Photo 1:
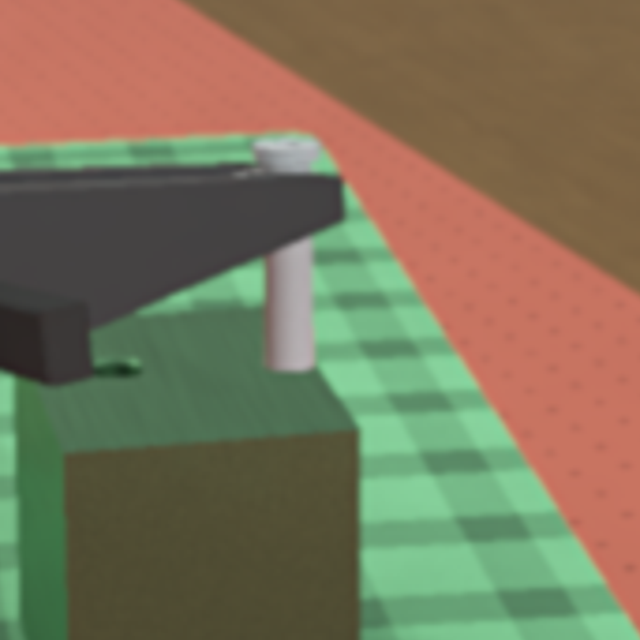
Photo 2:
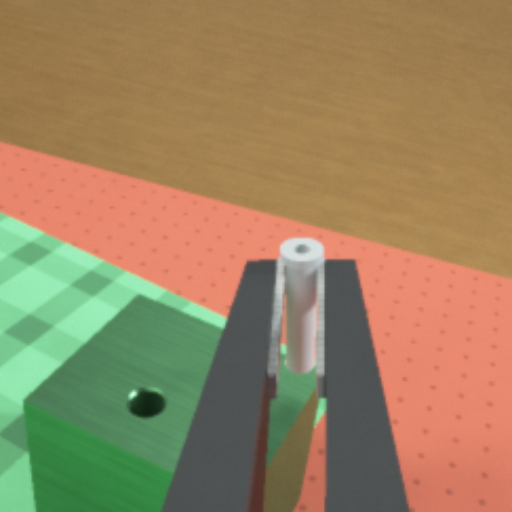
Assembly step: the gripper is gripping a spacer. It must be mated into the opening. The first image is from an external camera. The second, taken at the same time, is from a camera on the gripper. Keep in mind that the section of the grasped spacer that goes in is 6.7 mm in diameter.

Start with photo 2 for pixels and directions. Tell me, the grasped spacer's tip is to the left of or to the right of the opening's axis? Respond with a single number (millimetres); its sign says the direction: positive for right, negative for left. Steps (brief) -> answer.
Bottom at (299, 363), opening at (147, 402)
Gap along the axis ≈ 8.5 mm
Pushed straight in, it lands at (295, 389)
Its miss has a component of 146.3 px right
Scale that way ≈ 4.51 px/mm
Offset = 146.3 / 4.51 = 32.4 mm
So: 32.4
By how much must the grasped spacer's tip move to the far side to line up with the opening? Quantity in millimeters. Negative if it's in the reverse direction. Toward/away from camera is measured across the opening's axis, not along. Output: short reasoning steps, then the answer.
Photo 2: bottom at (299, 363), opening at (147, 402)
Photo 1: bottom at (289, 365), opening at (115, 368)
Let g be the gap along the axis, d the offset away from photo 2's camera, and s the offset to the right in photo 2
s ≈ 32.4 mm
In photo 2 it looks 6.4 mm out along the axis: 0.66 g + 0.74 d - 0.11 s = 6.4
In photo 1 it looks 0.0 mm out along the axis: 0.94 g + 0.2 d - 0.28 s = 0.0
Solving: g = 8.4 mm, d = 6.0 mm
So: -6.0
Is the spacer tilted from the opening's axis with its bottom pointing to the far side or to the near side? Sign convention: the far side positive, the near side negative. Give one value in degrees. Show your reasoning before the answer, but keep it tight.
Bottom at (299, 363)
30 mm back along its center line: (301, 250)
If it were straight, that would be at (317, 256)
The difference has a component of 6.4 px to the far side
At about 2.97 px/mm, that's 6.4 / 2.97 = 2.2 mm
Its tail end leans asin(2.2 / 30) = 4° that way, so its bottom points to the near side
So: -4
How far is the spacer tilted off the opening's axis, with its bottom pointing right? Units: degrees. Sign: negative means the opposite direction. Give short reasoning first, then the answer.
Bottom at (299, 363)
30 mm back along its center line: (301, 250)
If it were straight, that would be at (317, 256)
The difference has a component of 15.6 px left
At about 4.9 px/mm, that's 15.6 / 4.9 = 3.2 mm
Its tail end leans asin(3.2 / 30) = 6° that way, so its bottom points right
So: 6
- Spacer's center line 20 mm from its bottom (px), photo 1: (287, 219)
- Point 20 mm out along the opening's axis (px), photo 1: (113, 235)
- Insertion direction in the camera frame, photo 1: [0.02, 0.97, 0.25]
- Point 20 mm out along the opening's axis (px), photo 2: (148, 334)
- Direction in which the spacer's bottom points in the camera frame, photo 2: [-0.04, 0.88, 0.46]
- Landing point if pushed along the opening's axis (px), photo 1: (289, 424)
